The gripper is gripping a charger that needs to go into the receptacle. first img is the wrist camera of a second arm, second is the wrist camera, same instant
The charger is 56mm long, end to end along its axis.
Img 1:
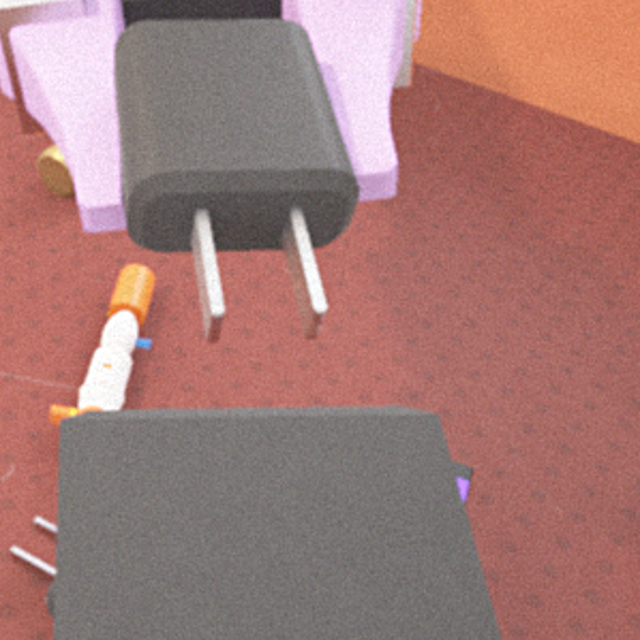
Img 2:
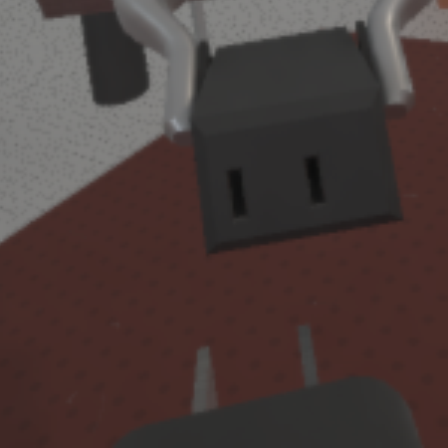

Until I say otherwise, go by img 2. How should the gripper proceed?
Swing the charger's tail end 3° left, pivoting on its tip. Shift the charger 2.2 mm right and 11.3 mm towards the camera. Then slide it straight in.

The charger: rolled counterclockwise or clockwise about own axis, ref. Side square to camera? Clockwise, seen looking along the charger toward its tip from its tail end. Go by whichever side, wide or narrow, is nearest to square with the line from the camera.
counterclockwise

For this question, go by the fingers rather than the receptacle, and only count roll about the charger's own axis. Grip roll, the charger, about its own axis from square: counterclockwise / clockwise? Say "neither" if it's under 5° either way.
counterclockwise
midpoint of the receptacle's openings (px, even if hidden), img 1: [268, 457]
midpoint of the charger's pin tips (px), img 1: [266, 328]
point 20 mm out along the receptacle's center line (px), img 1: [246, 298]
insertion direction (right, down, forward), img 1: [0.03, 0.79, -0.61]
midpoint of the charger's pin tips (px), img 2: [257, 363]
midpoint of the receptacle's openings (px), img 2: [276, 187]
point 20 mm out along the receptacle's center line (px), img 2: [276, 247]
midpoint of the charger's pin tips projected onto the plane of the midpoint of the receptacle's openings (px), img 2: [261, 267]
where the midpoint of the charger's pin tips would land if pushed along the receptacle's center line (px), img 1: [292, 505]
